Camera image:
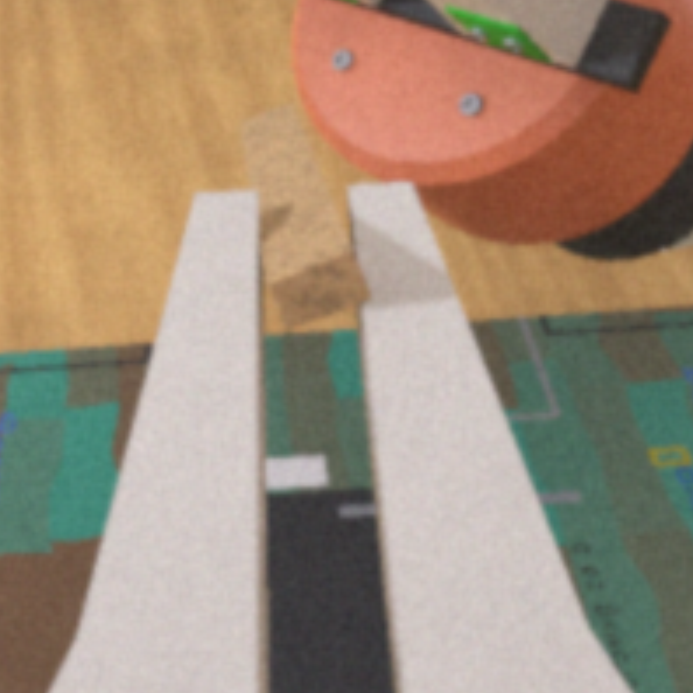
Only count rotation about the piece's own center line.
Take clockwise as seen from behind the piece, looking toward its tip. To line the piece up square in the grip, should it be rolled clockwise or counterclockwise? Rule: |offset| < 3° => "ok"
clockwise
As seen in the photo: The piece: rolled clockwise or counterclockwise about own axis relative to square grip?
counterclockwise
